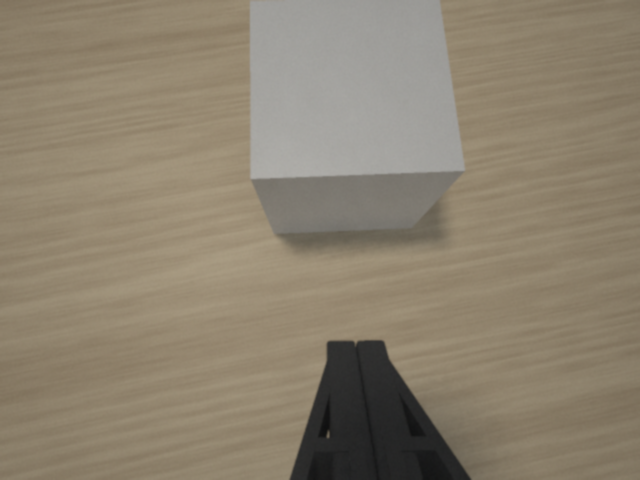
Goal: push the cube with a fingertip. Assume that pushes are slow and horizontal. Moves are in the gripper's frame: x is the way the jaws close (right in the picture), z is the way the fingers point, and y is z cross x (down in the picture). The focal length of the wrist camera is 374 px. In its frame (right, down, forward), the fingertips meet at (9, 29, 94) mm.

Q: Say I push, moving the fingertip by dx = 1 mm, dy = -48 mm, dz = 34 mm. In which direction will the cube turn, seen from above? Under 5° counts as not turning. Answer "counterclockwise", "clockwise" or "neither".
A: neither

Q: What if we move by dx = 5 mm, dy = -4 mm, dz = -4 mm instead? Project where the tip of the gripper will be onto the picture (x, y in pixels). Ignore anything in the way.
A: (377, 353)

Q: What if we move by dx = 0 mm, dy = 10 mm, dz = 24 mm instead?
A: (346, 331)

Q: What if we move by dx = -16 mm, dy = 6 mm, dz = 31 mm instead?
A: (297, 308)

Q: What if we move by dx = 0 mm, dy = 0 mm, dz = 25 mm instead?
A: (346, 302)
